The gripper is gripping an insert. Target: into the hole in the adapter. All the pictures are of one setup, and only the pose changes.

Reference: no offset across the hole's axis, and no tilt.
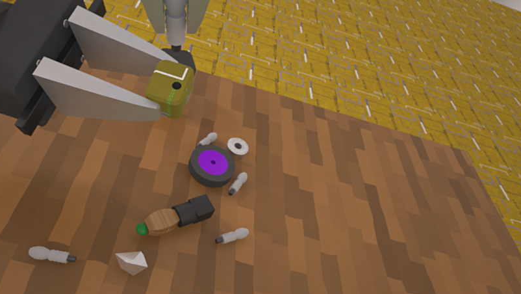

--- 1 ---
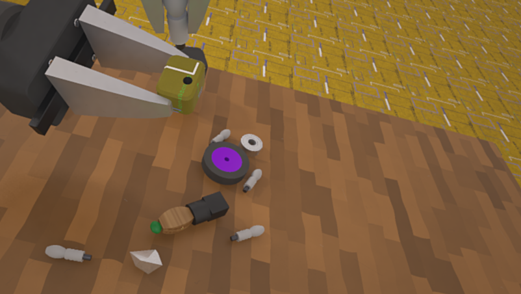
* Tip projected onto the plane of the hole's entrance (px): (182, 80)

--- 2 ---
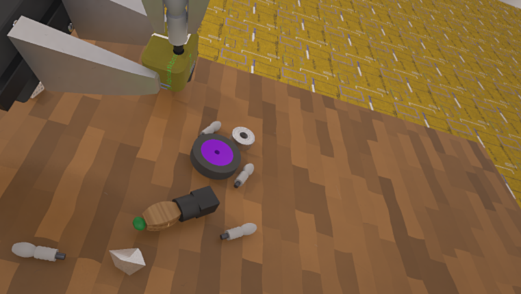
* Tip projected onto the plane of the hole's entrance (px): (178, 48)

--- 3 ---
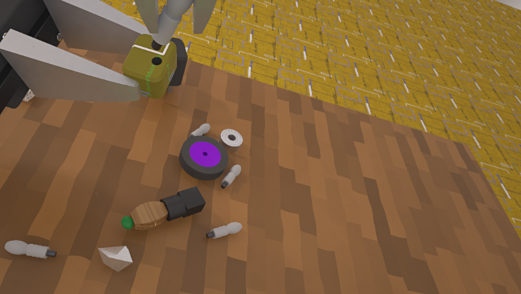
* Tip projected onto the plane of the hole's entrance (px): (157, 64)

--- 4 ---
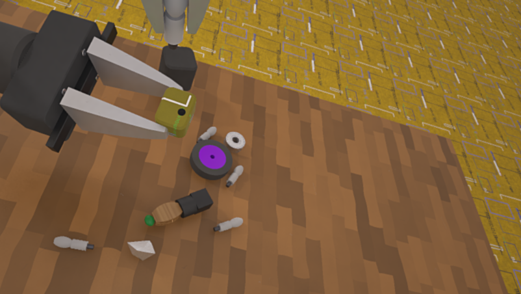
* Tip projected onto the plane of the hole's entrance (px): (174, 105)

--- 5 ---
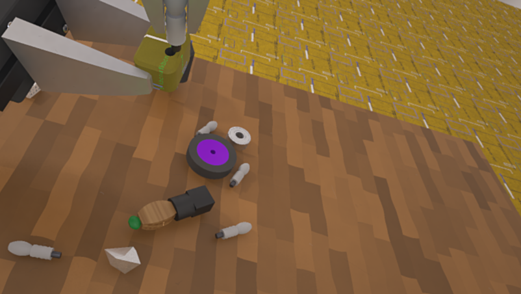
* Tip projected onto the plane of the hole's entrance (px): (176, 52)
